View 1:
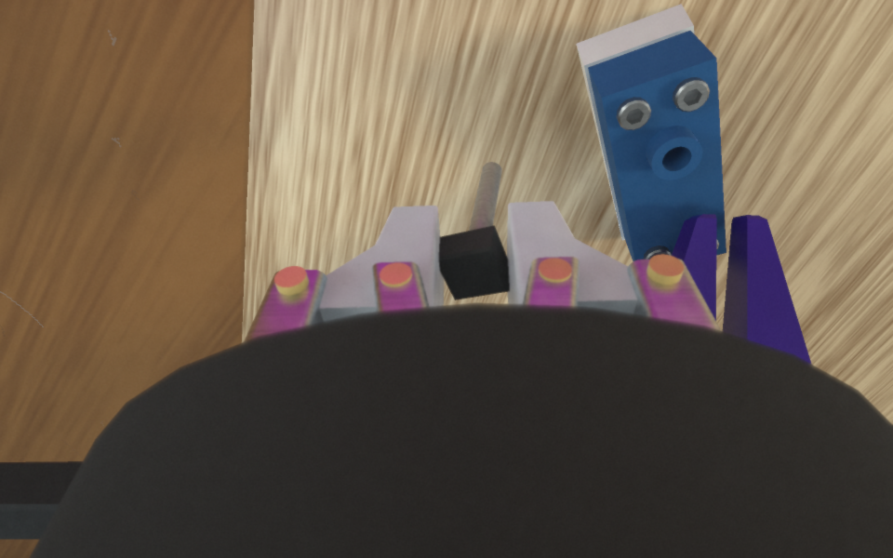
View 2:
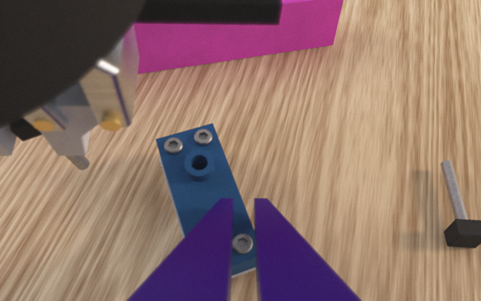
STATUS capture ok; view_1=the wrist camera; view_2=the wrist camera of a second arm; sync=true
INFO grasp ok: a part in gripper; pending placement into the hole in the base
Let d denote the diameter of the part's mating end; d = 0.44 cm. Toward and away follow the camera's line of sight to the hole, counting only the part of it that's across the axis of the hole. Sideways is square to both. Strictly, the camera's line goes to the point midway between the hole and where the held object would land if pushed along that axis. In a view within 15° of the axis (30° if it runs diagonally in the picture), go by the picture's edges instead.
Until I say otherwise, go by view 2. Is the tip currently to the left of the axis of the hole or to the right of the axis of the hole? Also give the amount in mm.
Left, 36.8 mm

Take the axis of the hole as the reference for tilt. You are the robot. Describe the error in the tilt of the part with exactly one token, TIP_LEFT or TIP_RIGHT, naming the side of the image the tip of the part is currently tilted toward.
TIP_RIGHT

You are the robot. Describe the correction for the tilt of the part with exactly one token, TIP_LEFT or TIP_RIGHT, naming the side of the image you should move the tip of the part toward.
TIP_LEFT
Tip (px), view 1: (492, 170)
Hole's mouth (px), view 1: (676, 159)
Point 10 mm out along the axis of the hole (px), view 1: (691, 184)
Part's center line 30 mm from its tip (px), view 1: (474, 260)
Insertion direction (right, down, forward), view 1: [0.02, -0.68, 0.73]
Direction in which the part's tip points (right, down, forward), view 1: [0.16, -0.68, 0.72]
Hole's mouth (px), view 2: (199, 162)
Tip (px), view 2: (83, 164)
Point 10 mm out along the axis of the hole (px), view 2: (197, 148)
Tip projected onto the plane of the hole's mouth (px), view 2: (83, 165)
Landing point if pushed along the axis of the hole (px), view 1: (492, 169)

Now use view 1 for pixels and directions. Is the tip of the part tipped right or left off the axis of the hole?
Right

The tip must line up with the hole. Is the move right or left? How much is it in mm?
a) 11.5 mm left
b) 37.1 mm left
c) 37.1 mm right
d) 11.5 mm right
c

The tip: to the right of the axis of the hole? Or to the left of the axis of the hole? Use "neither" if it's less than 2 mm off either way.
Left
